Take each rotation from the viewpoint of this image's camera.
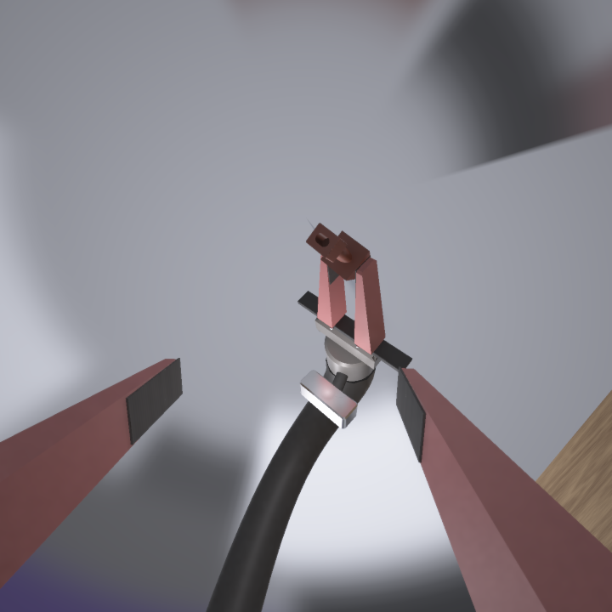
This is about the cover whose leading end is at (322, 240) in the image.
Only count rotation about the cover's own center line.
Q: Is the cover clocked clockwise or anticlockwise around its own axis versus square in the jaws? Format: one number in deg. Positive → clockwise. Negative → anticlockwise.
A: 8
